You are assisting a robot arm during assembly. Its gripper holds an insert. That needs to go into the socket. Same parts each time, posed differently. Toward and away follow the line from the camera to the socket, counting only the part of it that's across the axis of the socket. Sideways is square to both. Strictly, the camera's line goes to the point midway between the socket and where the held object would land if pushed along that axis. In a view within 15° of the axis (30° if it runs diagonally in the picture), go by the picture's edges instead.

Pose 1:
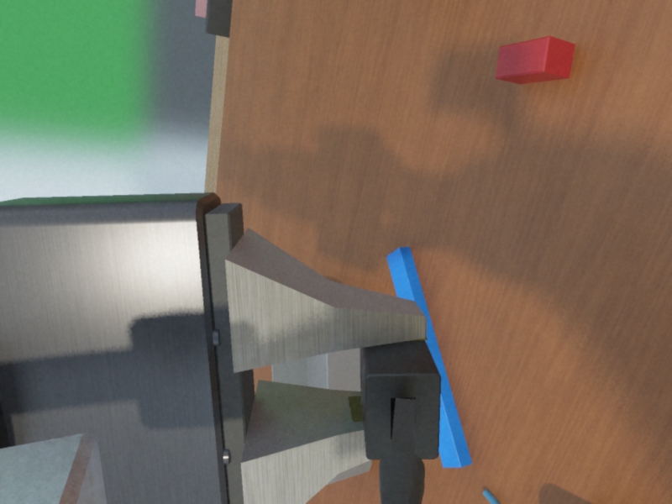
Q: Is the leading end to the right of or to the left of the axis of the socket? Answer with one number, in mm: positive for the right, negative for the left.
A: 0.7
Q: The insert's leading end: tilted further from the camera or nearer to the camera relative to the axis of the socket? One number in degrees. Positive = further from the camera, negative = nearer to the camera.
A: -2
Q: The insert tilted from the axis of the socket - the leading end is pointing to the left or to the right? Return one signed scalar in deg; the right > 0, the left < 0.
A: 10
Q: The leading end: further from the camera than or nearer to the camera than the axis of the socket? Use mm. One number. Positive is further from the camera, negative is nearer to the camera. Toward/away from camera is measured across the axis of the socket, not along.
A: -2.0
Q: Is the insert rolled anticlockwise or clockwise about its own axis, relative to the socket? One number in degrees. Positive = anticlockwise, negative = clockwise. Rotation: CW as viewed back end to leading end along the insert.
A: 0

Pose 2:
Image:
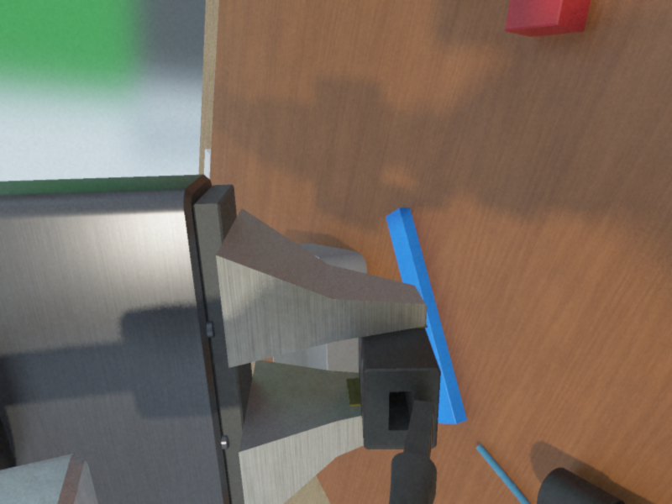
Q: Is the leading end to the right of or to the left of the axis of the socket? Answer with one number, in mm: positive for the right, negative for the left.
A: 4.7
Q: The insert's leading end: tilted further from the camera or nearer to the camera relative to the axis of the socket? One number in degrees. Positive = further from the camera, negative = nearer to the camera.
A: 6
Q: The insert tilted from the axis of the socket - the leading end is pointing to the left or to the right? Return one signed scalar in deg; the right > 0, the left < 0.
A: 15
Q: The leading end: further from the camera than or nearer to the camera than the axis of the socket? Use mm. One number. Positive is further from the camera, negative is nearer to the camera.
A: 1.2
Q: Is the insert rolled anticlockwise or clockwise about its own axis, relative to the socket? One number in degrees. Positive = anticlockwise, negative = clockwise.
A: 0

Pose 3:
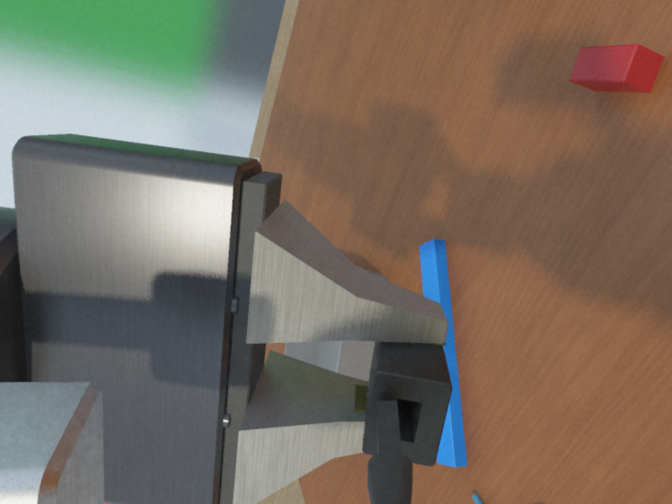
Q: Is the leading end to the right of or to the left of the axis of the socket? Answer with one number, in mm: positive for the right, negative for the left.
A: -4.3
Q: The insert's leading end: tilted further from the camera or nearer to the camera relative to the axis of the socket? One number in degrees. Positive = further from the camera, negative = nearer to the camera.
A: 0
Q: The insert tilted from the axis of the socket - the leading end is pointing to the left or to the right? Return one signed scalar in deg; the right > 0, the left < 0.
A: -3
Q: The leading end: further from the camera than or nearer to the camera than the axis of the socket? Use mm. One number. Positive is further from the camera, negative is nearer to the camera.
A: -0.8
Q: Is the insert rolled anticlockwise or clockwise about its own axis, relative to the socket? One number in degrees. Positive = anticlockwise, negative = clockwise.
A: 9

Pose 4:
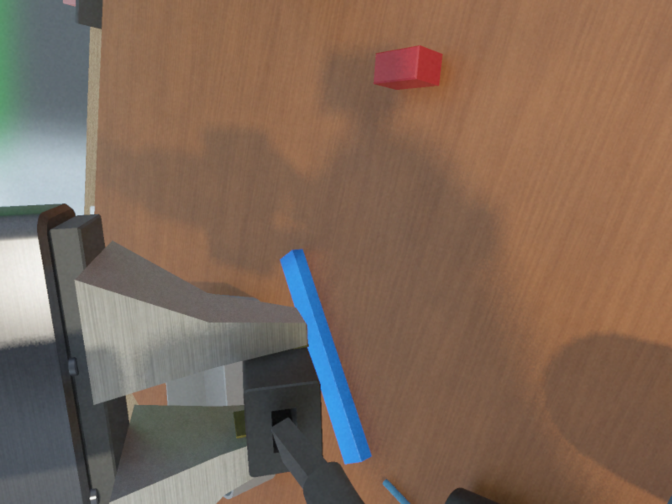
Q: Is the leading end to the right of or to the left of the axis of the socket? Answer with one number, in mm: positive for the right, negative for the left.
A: -0.3
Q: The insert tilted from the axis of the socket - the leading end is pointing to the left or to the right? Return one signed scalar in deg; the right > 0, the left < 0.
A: -19
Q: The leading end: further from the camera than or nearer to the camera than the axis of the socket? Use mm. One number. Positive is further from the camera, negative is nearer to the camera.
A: -0.5
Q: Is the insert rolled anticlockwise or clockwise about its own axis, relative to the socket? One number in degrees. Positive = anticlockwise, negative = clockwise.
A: 14

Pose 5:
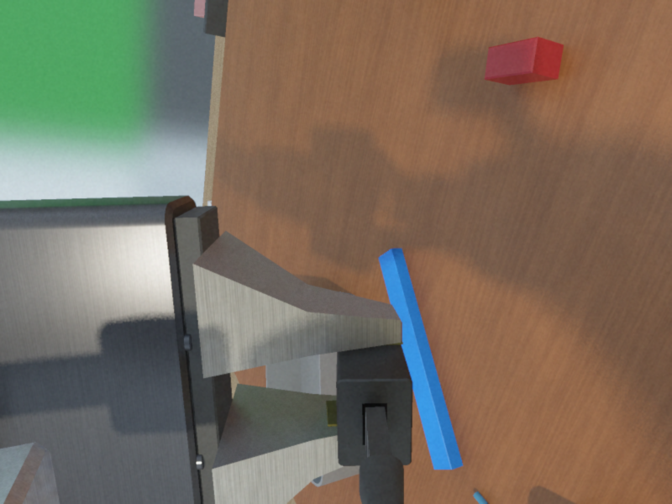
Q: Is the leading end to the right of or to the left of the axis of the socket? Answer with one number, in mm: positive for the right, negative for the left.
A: 0.0
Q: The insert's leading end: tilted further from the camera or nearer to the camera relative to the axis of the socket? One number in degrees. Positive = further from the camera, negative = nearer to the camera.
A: 0
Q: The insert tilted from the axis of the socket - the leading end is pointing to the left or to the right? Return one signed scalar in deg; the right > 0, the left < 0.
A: 0
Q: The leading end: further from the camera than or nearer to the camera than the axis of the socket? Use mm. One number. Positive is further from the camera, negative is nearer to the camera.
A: 0.0
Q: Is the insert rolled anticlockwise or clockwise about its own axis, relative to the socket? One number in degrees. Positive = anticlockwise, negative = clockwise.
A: 0

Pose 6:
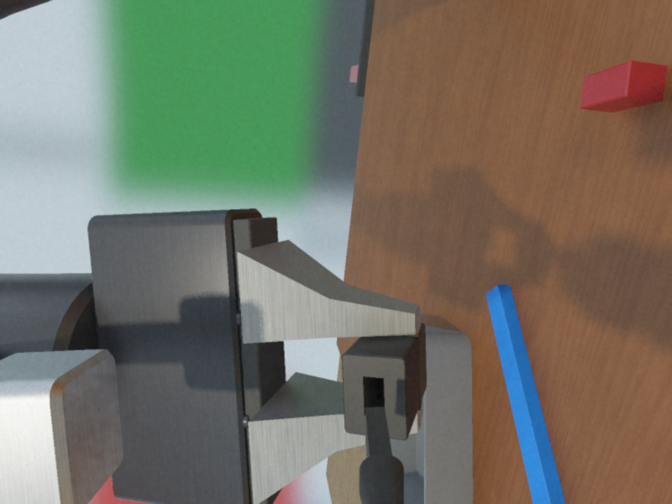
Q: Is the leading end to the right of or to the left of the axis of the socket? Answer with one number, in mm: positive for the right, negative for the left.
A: 3.5
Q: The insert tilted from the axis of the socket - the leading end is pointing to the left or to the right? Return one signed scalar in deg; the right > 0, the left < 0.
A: -19
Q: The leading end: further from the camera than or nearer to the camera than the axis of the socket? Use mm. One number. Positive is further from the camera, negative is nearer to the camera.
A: -2.0
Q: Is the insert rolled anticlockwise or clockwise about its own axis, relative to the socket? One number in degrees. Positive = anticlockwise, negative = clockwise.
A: -2

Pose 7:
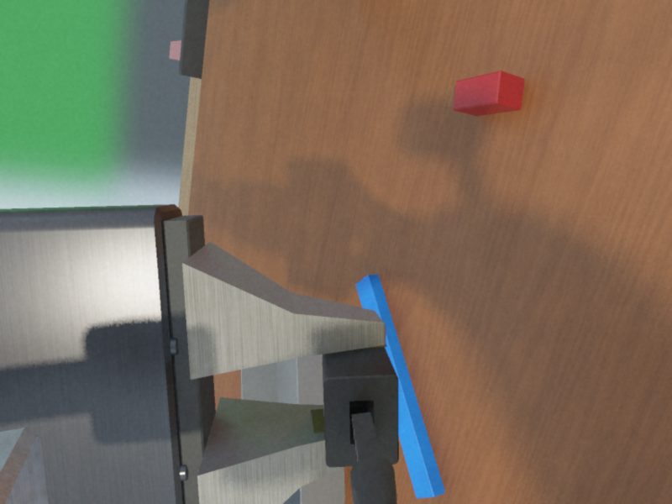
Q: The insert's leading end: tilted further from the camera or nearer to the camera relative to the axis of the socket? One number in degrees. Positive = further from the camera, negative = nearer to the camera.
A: -2
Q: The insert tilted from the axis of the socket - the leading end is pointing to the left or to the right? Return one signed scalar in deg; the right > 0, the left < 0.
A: 0
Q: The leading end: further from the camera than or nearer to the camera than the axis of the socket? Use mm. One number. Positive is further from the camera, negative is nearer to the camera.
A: 1.5
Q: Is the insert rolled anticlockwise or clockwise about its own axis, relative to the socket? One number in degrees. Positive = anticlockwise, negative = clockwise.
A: 5

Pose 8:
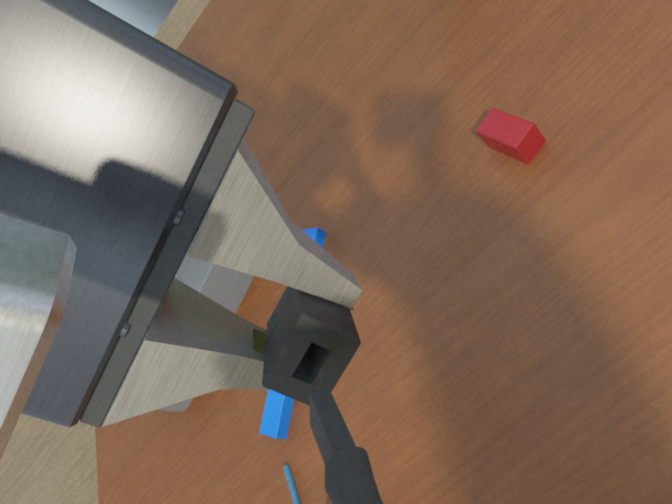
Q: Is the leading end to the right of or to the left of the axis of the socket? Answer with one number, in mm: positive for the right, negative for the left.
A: 0.6
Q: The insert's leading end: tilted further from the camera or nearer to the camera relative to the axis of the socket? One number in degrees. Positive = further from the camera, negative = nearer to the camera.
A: -8
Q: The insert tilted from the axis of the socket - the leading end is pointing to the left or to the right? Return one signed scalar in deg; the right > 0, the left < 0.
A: -11
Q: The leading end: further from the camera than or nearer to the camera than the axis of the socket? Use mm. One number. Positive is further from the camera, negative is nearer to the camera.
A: 1.4
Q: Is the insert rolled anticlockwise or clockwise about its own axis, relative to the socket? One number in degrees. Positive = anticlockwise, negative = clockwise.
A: 30
